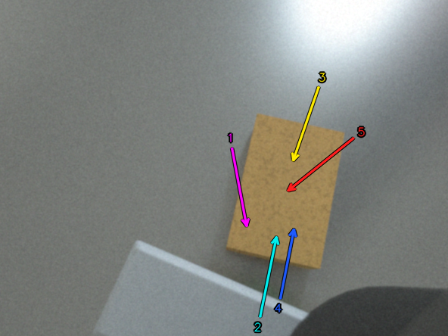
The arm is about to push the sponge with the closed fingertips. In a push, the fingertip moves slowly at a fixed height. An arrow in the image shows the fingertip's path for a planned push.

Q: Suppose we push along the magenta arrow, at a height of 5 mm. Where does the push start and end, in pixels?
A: From (232, 148) to (246, 225)

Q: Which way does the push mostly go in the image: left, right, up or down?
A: down

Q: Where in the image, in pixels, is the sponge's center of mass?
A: (284, 192)

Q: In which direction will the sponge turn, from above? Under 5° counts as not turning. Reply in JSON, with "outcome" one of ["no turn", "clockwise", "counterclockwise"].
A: {"outcome": "counterclockwise"}
